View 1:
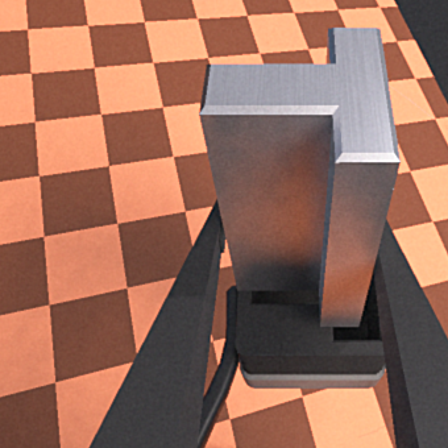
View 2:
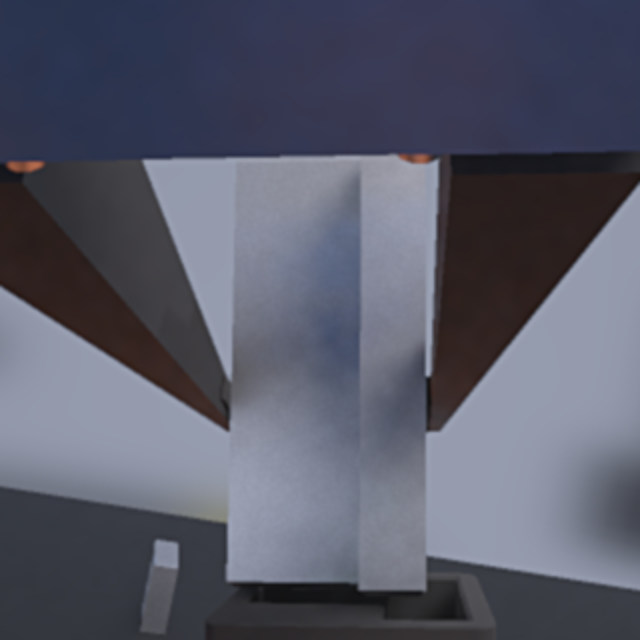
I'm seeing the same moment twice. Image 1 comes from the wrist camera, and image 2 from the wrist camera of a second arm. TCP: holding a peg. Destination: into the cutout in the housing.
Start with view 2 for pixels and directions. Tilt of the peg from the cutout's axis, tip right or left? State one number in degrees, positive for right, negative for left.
0
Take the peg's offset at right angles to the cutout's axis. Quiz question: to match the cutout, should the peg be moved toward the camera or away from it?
Toward it
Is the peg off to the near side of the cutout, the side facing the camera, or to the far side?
far
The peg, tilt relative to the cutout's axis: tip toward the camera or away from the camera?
Toward
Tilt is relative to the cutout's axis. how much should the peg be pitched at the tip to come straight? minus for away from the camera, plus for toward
-5°
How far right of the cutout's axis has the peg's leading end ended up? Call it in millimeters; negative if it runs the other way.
-5.5
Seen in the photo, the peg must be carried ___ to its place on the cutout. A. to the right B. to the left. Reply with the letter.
A
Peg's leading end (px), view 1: (296, 271)
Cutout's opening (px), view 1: (313, 276)
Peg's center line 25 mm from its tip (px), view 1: (296, 233)
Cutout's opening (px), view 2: (357, 594)
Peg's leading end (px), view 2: (329, 584)
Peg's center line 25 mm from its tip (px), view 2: (330, 457)
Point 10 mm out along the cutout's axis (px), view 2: (357, 542)
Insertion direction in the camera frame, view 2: [0.00, 1.00, -0.01]
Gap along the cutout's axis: 1.6 mm
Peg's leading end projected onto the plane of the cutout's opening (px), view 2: (329, 592)
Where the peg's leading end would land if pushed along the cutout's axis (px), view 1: (296, 273)
